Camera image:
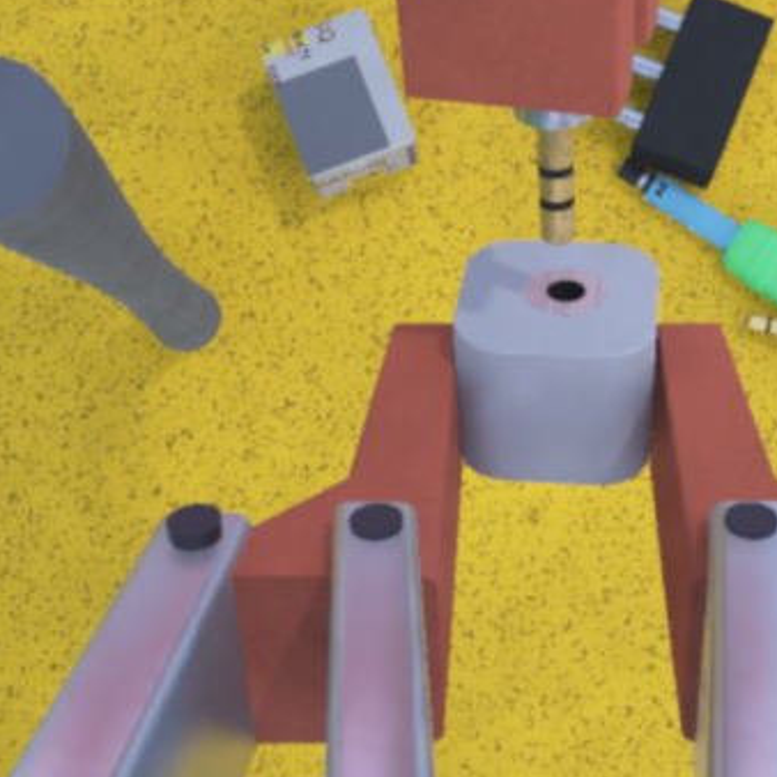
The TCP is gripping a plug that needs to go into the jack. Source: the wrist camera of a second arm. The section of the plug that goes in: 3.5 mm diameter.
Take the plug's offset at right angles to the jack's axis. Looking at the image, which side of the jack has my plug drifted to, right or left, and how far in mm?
Left, 1 mm

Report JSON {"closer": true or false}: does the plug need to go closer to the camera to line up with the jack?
{"closer": false}

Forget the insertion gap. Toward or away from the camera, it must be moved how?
Away from the camera

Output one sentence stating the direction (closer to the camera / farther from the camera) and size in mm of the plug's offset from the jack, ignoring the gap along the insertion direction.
The plug is 1 mm closer to the camera.
